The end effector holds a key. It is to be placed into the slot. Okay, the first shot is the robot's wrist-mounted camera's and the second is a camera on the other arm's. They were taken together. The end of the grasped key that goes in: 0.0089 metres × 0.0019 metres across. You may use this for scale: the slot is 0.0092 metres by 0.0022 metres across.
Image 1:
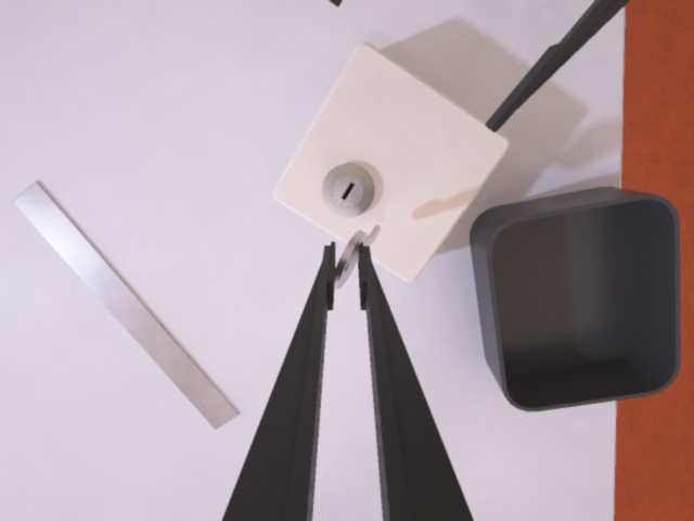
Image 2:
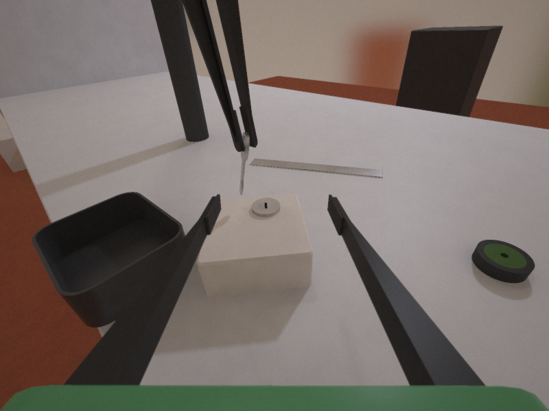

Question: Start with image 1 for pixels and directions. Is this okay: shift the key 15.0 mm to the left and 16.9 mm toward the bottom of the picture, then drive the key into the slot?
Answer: Not yet. That move goes the wrong way. Swing the key's back end 16° to the right and 5° toward the top of the picture, pivoting on its leading end. Roll it 10° clockwise, as seen from its back end. Move the key 15.0 mm to the left and 16.9 mm toward the top of the picture. Then guide it straight in.
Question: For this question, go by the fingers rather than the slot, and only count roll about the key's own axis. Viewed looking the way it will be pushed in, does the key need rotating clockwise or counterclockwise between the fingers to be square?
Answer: counterclockwise
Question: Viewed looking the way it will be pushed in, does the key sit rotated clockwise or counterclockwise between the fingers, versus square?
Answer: clockwise
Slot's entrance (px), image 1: [348, 191]
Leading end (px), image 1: [378, 229]
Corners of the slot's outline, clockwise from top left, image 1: [351, 182], [354, 184], [345, 200], [341, 198]
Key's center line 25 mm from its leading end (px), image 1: [363, 245]
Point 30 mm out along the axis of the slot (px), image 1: [345, 198]
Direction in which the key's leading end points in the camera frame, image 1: [0.32, -0.33, 0.89]
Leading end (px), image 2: [241, 194]
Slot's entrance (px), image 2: [265, 205]
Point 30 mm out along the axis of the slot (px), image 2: [263, 176]
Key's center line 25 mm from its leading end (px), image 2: [243, 167]
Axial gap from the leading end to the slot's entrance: 10.3 mm
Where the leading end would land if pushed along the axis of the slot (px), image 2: [242, 203]
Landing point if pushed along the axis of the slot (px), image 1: [377, 225]
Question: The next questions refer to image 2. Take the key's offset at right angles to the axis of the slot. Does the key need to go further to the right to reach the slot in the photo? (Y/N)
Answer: Y
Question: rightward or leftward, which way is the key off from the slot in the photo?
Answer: leftward
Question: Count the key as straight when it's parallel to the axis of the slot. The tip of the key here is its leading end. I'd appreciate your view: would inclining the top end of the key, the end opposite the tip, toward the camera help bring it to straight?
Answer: Yes
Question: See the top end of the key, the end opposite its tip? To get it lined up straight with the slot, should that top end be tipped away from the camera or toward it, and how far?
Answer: Toward the camera, 13 degrees.
